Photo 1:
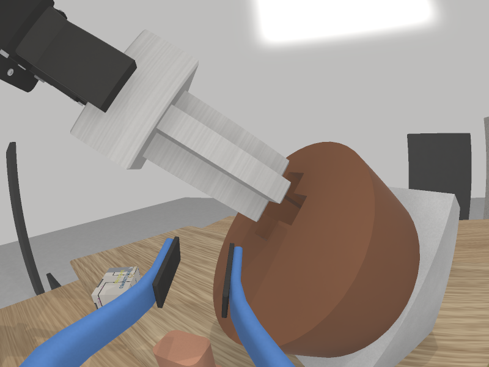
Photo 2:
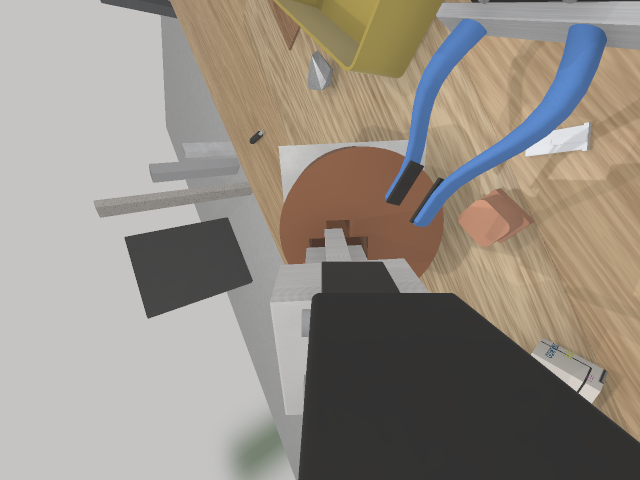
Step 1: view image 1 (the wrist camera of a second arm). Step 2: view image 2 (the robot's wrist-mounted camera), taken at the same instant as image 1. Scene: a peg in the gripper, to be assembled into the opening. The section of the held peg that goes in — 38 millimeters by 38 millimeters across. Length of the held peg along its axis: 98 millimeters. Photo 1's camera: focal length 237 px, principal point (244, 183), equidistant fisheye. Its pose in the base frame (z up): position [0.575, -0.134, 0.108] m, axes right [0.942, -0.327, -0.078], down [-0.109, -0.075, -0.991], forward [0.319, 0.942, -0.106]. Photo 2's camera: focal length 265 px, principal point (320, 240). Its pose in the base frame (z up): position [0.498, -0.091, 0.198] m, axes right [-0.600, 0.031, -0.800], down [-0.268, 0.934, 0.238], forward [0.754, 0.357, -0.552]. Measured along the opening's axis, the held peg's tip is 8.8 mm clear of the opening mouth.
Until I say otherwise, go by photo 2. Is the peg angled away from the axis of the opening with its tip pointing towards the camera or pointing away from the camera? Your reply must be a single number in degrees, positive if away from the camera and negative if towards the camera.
-1

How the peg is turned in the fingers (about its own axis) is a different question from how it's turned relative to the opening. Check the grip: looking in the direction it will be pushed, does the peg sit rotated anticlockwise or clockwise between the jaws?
It sits rotated anticlockwise between the jaws.

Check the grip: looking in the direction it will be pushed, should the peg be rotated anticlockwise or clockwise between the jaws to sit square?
It should be rotated clockwise between the jaws.

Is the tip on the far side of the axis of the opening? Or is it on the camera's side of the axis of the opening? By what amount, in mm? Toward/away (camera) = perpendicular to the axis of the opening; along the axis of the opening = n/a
0.0 mm

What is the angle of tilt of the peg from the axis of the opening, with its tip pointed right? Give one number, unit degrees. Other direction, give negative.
-1

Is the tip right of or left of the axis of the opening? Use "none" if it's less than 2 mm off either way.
left

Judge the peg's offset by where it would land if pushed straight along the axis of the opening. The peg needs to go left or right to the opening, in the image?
Right
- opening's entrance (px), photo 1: (278, 204)
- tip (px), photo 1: (270, 190)
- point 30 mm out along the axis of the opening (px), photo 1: (236, 177)
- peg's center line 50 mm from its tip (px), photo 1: (193, 142)
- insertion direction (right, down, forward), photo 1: [0.79, 0.51, 0.34]
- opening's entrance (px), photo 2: (338, 248)
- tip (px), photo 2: (334, 253)
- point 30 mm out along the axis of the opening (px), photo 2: (341, 265)
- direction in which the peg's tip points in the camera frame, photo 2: [-0.01, -0.36, 0.93]
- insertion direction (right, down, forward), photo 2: [0.00, -0.34, 0.94]
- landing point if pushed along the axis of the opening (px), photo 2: (333, 249)
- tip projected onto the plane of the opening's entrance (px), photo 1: (281, 198)
